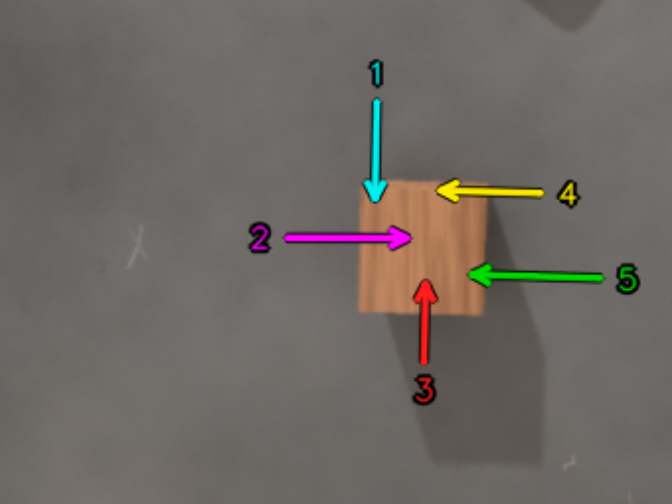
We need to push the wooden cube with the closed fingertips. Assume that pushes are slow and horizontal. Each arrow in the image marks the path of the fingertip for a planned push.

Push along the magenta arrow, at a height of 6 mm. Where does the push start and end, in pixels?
From (287, 237) to (407, 238)

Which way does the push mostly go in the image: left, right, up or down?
right

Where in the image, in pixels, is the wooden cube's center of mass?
(427, 243)

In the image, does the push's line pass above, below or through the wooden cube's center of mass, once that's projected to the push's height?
Through it

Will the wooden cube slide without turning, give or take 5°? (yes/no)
yes
